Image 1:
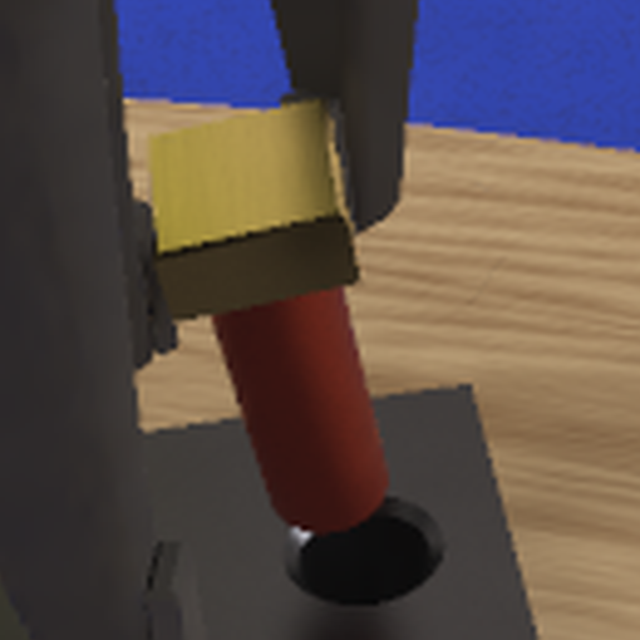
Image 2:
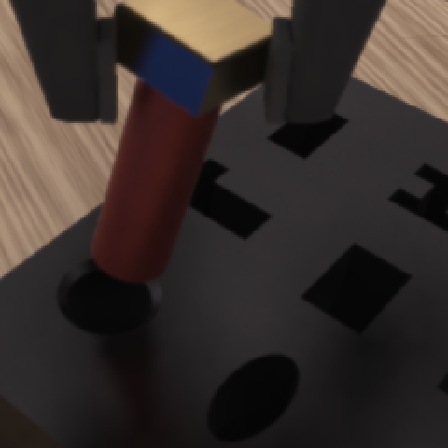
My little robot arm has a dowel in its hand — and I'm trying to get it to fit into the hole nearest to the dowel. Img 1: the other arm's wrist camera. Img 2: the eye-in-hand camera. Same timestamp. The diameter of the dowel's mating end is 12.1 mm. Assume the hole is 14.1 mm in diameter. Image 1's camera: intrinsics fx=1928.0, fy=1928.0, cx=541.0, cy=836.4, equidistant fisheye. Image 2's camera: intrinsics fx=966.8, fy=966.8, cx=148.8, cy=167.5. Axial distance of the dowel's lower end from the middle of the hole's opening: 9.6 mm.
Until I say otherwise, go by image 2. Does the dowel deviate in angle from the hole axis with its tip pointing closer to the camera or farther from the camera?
closer
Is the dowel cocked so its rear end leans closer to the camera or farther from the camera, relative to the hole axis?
farther
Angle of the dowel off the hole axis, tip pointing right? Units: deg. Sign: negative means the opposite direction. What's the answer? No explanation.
-11
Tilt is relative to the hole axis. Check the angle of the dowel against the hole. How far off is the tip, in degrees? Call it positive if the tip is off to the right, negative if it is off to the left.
-11°
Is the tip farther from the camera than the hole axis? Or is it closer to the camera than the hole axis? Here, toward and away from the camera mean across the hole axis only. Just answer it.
closer
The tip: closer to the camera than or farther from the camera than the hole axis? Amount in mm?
1 mm closer
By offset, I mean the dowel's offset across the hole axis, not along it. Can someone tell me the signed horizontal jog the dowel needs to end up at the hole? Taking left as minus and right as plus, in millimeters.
-3 mm
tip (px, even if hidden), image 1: (330, 490)
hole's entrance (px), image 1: (363, 549)
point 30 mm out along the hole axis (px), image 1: (338, 316)
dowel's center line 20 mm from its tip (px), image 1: (292, 358)
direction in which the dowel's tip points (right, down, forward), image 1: [0.09, 0.46, 0.88]
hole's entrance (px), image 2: (109, 294)
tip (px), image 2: (128, 258)
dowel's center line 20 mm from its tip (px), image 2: (159, 158)
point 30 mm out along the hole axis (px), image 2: (113, 153)
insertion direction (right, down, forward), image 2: [-0.05, 0.75, 0.66]
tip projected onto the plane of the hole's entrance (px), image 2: (126, 299)
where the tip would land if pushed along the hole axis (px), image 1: (338, 560)
